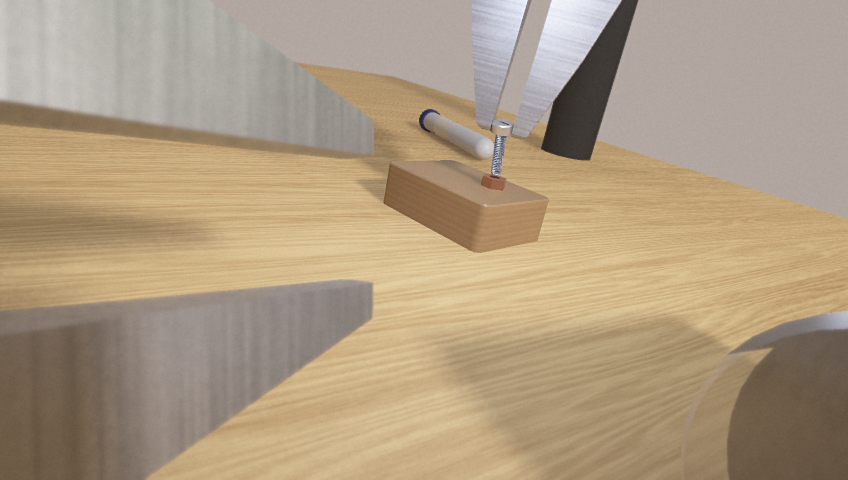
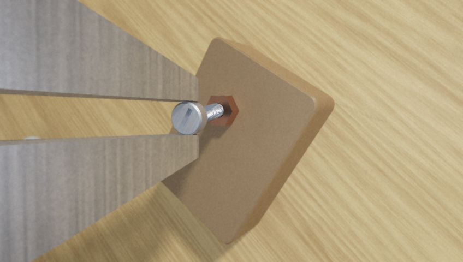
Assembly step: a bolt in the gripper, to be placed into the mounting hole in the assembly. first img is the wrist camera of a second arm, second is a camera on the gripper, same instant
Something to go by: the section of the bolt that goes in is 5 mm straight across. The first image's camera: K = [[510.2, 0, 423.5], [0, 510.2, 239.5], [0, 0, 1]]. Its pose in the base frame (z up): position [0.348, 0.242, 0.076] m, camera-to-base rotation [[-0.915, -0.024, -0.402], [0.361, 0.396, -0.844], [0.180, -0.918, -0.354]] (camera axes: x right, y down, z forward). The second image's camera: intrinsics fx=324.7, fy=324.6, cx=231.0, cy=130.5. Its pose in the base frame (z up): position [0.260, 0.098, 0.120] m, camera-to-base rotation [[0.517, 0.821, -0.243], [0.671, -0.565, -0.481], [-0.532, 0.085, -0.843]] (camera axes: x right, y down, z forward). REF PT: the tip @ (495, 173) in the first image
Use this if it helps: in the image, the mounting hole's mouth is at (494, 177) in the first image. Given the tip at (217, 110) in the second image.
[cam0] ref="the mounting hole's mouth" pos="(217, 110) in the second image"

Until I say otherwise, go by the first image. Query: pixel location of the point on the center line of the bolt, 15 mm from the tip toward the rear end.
(500, 142)
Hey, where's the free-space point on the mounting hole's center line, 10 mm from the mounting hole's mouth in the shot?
(499, 155)
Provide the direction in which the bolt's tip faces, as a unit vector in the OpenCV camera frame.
[-0.05, 0.84, 0.54]
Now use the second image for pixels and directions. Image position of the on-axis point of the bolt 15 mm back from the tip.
(199, 115)
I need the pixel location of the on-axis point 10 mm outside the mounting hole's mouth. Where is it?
(200, 111)
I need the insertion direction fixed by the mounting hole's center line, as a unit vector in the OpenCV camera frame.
[0.53, -0.09, 0.84]
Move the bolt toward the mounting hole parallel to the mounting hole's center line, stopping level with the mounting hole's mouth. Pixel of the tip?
(220, 110)
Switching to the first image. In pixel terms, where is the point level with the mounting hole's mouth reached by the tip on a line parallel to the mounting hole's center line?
(494, 177)
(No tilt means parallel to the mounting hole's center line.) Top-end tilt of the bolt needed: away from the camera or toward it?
The top end needs tilting 13° away from the camera.
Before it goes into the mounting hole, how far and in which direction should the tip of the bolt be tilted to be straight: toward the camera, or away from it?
13° toward the camera
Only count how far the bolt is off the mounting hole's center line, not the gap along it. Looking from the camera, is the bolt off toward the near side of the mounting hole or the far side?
Near side
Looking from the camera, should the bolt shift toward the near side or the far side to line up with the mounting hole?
Far side
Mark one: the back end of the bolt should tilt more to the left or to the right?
right
